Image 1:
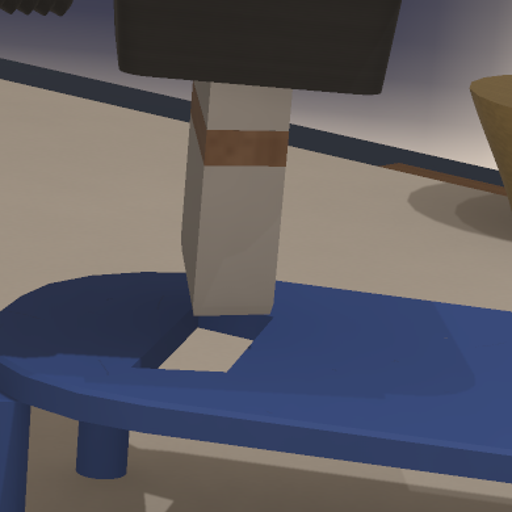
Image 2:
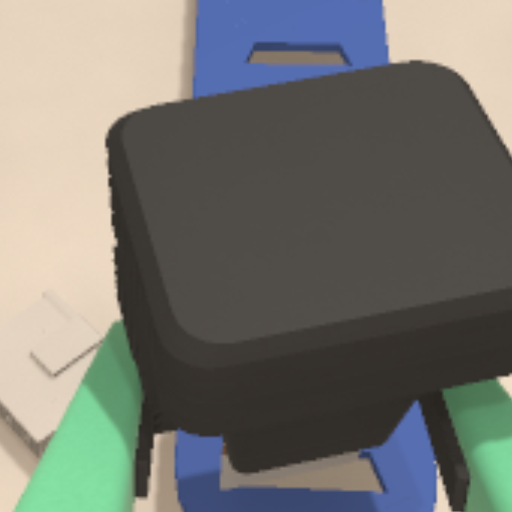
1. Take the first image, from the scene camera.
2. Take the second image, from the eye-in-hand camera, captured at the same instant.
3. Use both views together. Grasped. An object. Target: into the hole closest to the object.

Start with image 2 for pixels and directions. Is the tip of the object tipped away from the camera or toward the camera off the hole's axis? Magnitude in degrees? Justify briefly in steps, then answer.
Tip at (282, 459)
50 mm back along its center line: (311, 287)
If it were straight, that would be at (310, 288)
The difference has a component of 1.6 px away from the camera
At about 5.87 px/mm, that's 1.6 / 5.87 = 0.3 mm
Its tail end leans asin(0.3 / 50) = 0° that way
=> 0°

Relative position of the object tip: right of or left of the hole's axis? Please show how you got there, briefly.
Tip at (282, 459), hole at (313, 469)
Gap along the axis ≈ 3.5 mm
Pushed straight in, it lands at (280, 468)
Its miss has a component of 32.5 px left
Scale that way ≈ 5.77 px/mm
Offset = 32.5 / 5.77 = 5.6 mm
=> Left

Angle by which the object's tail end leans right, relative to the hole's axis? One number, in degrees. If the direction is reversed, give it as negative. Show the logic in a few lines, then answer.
Tip at (282, 459)
50 mm back along its center line: (311, 287)
If it were straight, that would be at (310, 288)
The difference has a component of 1.0 px right
At about 7.44 px/mm, that's 1.0 / 7.44 = 0.1 mm
Its tail end leans asin(0.1 / 50) = 0° that way
=> 0

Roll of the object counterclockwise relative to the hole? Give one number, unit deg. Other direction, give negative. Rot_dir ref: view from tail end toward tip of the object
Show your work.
Across its tip, its midline runs from (219, 472) to (344, 445)
Matched to the hole, that would run from (217, 456) to (347, 462)
So it's rolled about 16° counterclockwise
=> +16
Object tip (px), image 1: (224, 284)
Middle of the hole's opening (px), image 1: (209, 337)
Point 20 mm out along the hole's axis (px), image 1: (226, 115)
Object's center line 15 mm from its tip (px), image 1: (238, 121)
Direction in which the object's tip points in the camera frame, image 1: [-0.11, 0.95, 0.28]
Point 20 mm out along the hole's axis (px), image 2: (326, 412)
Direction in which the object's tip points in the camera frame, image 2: [0.03, 0.61, 0.79]
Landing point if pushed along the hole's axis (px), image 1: (221, 322)
